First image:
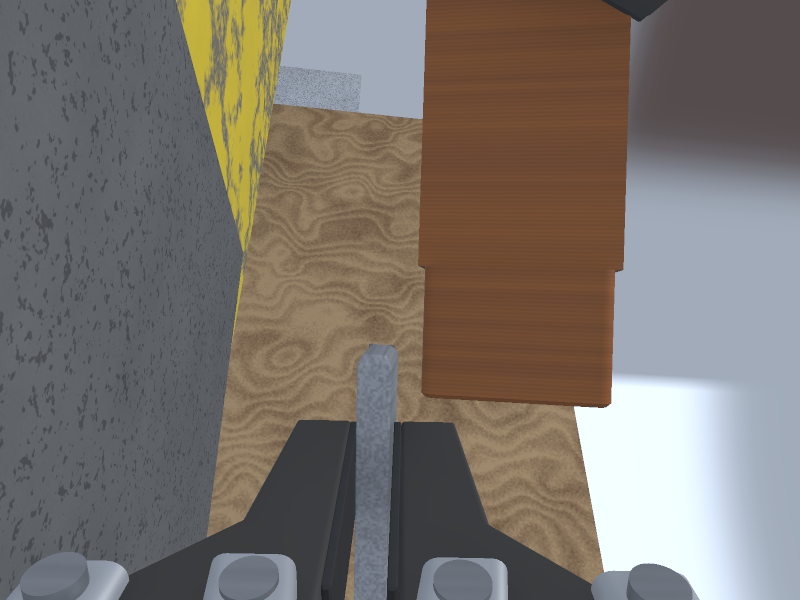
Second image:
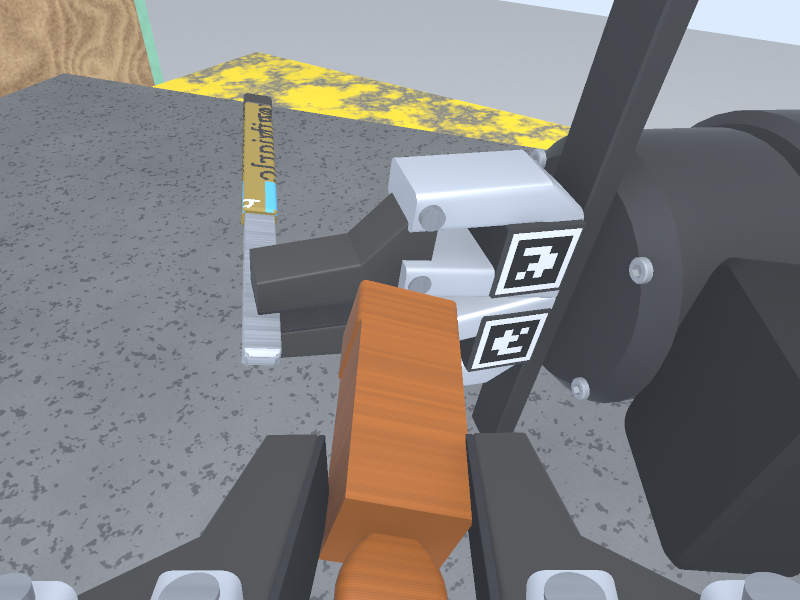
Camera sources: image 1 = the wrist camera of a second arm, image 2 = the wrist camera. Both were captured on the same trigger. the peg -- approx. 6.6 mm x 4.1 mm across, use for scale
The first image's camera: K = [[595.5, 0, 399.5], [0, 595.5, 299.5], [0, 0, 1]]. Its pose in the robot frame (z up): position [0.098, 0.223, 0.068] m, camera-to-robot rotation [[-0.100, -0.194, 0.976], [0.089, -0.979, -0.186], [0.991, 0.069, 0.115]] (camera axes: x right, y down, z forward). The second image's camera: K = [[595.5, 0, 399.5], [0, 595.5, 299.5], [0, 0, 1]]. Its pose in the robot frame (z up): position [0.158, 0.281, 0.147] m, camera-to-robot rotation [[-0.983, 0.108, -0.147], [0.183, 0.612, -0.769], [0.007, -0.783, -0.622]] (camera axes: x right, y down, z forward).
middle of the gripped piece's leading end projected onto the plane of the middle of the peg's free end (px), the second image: [395, 305]
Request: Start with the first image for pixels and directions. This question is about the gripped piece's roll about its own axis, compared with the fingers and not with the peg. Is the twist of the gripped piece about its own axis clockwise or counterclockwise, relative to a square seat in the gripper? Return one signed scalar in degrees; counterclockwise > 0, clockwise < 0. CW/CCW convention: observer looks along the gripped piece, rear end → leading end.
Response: -18.6
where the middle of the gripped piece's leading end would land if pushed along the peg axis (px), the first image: [509, 425]
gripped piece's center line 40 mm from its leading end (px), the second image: [392, 555]
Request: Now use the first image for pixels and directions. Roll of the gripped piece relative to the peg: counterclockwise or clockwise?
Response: clockwise
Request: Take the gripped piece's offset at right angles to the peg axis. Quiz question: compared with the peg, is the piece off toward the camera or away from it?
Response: Toward it
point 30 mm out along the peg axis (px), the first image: [384, 91]
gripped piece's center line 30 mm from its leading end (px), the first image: [522, 31]
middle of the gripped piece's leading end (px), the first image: [511, 388]
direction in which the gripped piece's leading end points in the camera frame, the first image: [-0.03, 1.00, -0.01]
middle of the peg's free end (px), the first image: [378, 349]
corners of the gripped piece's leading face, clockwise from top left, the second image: [361, 277], [458, 300], [431, 356], [342, 336]
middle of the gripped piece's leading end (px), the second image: [398, 319]
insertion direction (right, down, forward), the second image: [-0.18, -0.66, 0.73]
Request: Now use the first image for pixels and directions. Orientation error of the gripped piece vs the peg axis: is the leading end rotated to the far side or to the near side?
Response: near side
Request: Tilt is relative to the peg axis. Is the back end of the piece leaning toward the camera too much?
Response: No
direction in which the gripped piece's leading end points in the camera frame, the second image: [0.02, -0.65, 0.76]
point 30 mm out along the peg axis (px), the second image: [264, 521]
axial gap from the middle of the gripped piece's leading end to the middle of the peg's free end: 3 mm
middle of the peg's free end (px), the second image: [261, 361]
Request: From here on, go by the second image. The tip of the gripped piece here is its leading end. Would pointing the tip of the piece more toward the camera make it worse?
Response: No
